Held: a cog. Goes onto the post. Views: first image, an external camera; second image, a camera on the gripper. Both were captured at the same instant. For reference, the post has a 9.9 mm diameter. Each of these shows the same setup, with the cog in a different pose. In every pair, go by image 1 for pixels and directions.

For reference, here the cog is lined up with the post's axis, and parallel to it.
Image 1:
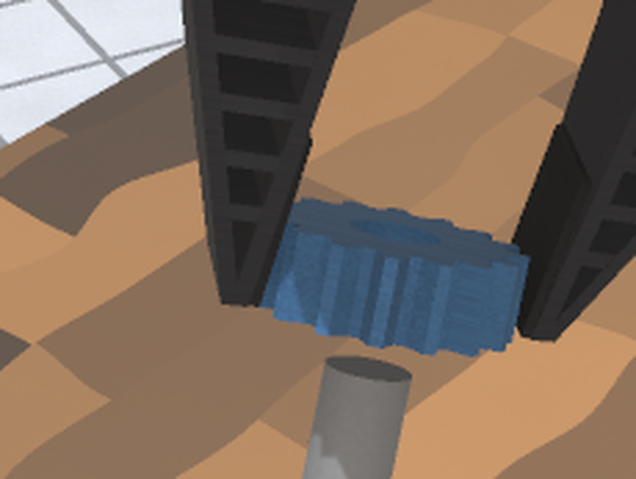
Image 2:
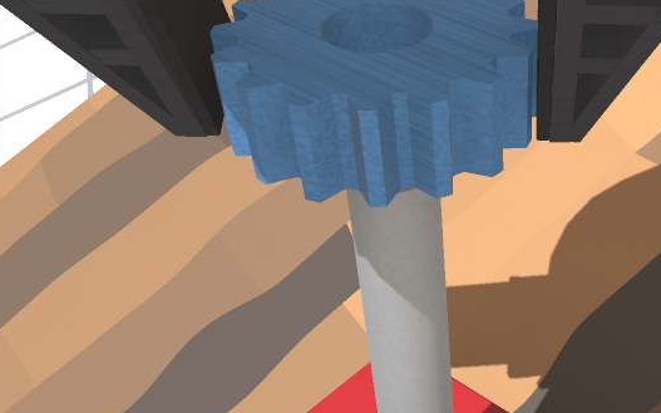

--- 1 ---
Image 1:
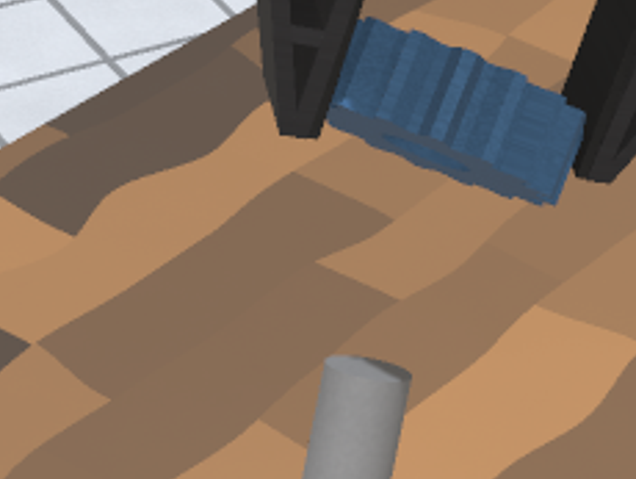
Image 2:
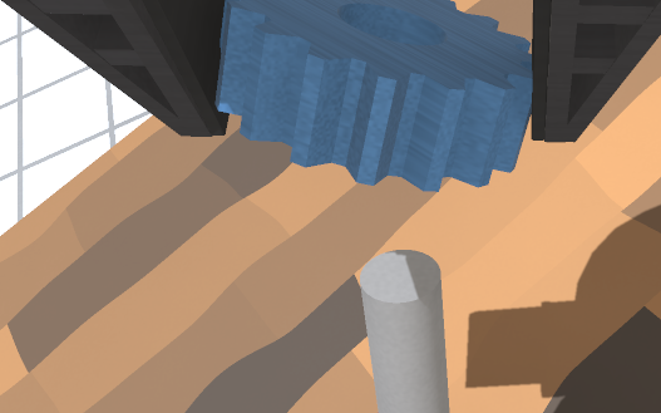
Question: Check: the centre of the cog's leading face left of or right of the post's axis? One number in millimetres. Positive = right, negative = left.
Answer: 1.6
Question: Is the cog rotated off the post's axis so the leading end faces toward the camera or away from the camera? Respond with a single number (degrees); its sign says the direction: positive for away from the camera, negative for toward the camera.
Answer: -15
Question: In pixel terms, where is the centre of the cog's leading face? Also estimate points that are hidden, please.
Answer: (426, 153)
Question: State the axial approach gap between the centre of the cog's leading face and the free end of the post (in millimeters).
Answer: 25.8 mm

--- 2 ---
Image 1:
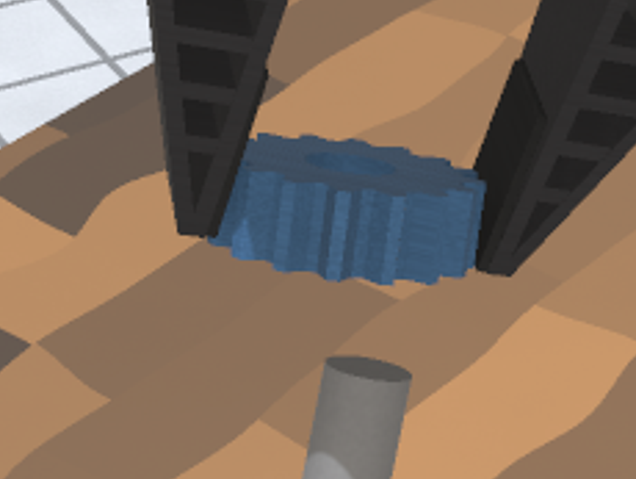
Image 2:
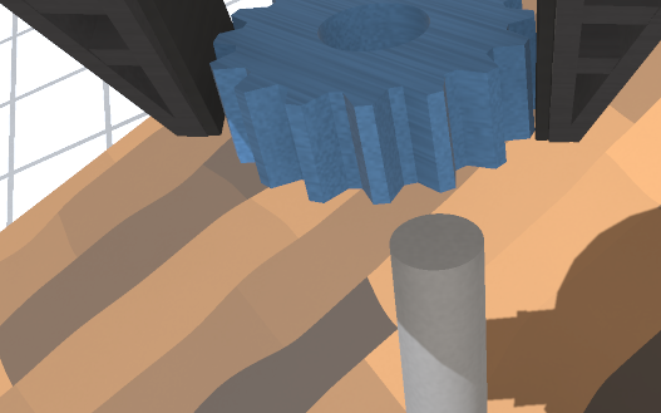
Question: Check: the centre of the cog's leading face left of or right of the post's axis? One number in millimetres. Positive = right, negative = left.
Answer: -5.7
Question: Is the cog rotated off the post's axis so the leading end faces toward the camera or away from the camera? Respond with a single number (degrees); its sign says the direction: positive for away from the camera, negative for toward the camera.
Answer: 2
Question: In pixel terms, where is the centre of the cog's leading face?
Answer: (339, 248)
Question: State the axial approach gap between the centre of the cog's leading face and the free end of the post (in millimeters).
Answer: 12.2 mm

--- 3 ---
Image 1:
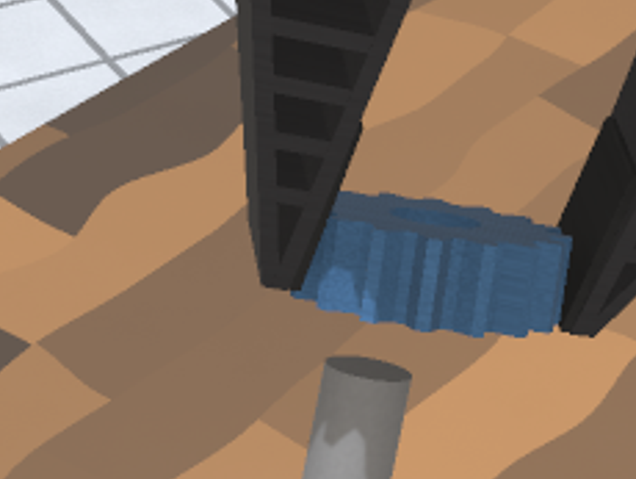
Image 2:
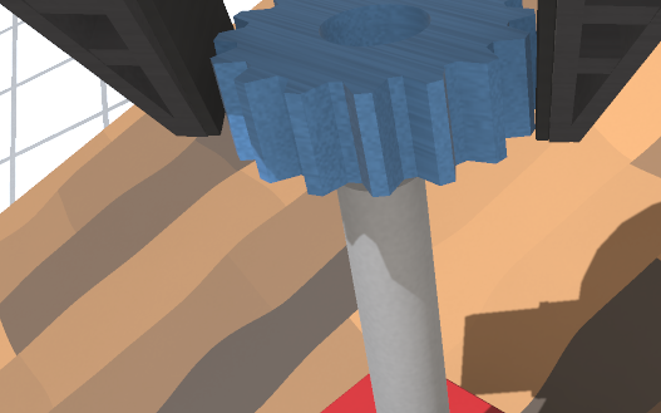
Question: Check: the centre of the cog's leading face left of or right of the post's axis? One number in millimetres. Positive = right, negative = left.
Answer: 4.5
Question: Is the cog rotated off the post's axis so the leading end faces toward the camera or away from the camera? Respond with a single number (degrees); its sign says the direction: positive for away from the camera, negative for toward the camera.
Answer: -1
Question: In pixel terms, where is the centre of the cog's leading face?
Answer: (422, 304)
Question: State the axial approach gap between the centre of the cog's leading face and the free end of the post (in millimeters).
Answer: 9.1 mm
